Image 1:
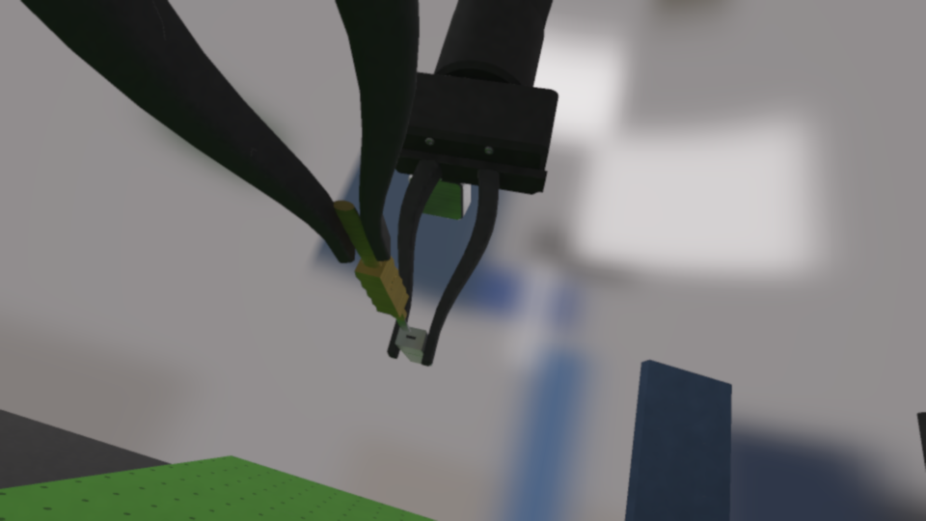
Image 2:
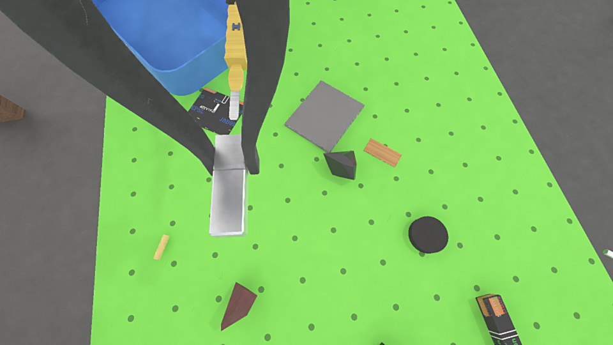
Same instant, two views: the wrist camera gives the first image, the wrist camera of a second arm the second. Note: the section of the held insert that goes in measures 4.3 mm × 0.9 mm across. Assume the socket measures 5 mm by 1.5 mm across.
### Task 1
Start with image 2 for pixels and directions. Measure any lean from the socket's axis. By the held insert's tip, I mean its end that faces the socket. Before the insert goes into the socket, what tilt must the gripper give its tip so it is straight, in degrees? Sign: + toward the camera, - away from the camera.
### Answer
+6°
